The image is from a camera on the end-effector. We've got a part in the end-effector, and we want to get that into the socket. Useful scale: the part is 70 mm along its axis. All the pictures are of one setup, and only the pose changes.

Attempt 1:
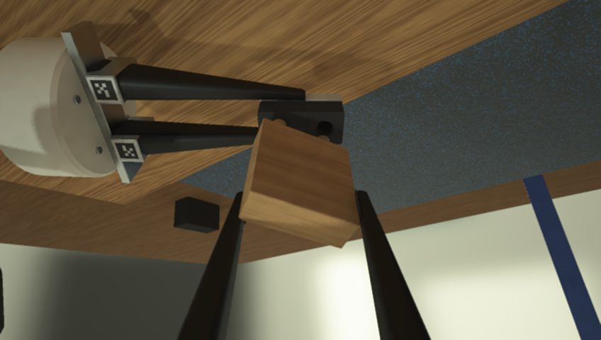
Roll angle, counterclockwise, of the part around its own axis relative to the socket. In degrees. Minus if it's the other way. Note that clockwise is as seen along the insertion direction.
-23
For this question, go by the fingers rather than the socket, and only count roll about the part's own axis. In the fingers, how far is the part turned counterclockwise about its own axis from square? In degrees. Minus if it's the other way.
-23
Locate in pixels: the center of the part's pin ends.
[300, 133]
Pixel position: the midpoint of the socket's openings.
[301, 128]
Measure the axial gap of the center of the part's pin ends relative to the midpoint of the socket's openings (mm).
0.3 mm

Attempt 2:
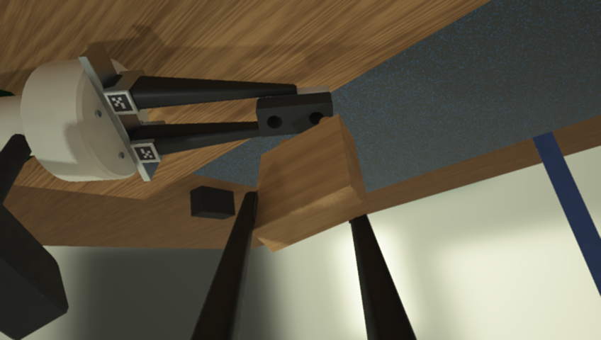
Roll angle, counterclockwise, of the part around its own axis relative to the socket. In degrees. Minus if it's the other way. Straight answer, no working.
+27
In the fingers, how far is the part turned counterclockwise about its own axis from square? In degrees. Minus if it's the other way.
+32
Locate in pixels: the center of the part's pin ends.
[306, 133]
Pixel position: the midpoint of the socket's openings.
[295, 120]
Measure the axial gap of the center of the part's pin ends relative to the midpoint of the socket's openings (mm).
24.8 mm

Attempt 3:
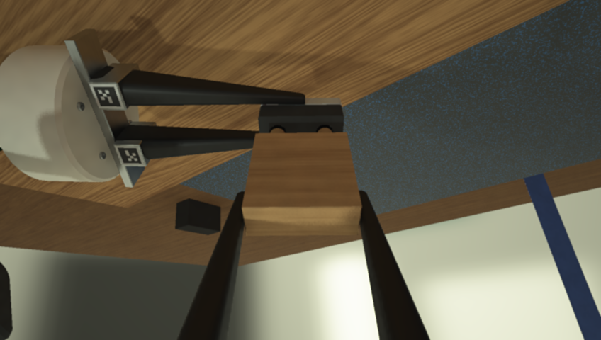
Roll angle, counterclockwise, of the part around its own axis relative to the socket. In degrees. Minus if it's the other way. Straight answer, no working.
0
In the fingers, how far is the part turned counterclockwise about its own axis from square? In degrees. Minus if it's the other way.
0
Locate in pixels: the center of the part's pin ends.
[301, 133]
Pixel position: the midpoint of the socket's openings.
[301, 132]
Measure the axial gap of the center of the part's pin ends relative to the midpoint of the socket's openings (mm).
1.5 mm

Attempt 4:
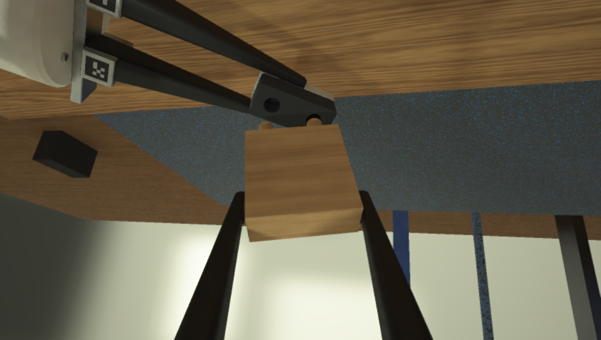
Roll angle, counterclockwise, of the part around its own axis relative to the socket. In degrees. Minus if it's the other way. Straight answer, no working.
+25
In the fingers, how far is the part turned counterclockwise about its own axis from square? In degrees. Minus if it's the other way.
0
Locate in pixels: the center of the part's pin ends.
[290, 125]
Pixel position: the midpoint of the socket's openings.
[293, 113]
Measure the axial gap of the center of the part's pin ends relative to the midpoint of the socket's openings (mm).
13.2 mm

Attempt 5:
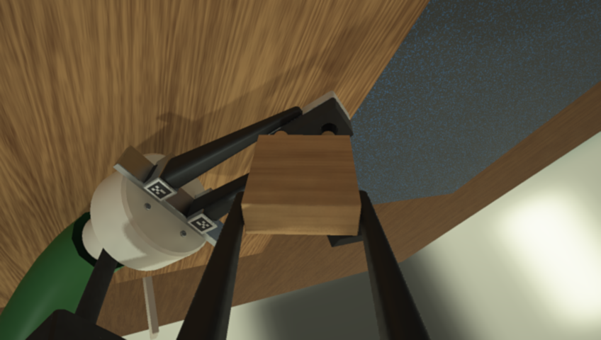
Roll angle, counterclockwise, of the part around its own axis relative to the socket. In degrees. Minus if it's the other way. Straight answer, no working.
-34
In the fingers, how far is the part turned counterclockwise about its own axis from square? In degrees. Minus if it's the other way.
0
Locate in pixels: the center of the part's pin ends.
[304, 137]
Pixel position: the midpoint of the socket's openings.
[309, 141]
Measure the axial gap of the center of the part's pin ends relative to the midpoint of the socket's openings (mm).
0.8 mm

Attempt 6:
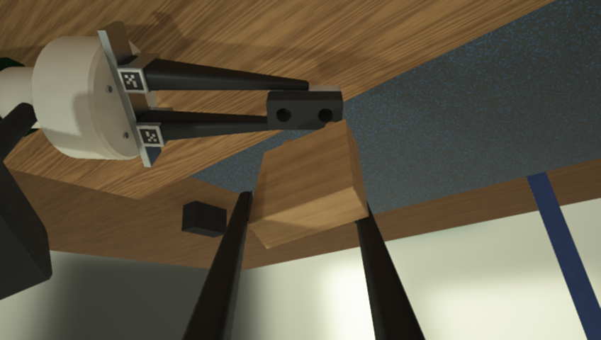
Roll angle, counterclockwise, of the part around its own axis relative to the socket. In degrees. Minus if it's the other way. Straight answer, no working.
+27
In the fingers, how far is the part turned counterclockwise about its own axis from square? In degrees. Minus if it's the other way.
+26
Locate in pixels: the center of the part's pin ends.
[310, 136]
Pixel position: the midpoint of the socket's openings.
[304, 115]
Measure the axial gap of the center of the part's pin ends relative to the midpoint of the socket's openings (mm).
27.1 mm

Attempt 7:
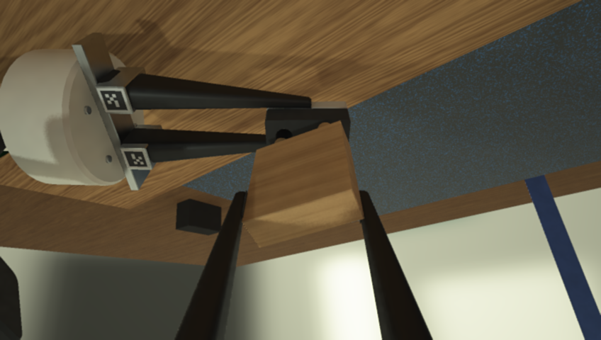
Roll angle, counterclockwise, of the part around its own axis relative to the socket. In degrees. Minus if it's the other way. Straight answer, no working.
+22
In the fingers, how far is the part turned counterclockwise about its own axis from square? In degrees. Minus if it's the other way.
+22
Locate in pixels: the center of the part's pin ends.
[303, 136]
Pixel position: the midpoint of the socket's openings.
[307, 136]
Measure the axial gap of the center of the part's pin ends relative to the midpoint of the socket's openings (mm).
0.3 mm

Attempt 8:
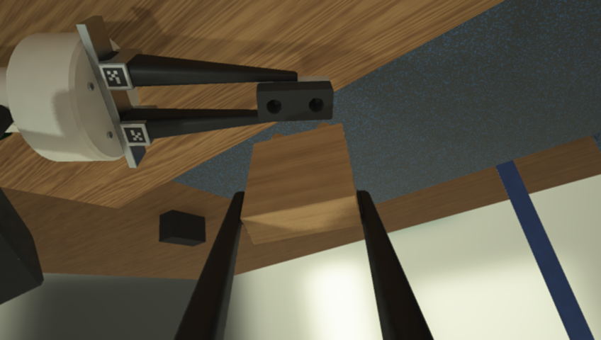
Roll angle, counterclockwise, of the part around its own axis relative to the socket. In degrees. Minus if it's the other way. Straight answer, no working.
+15
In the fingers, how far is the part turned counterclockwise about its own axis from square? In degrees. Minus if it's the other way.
+15
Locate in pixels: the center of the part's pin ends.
[301, 133]
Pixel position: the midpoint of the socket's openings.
[295, 106]
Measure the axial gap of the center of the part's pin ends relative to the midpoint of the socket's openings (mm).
30.1 mm
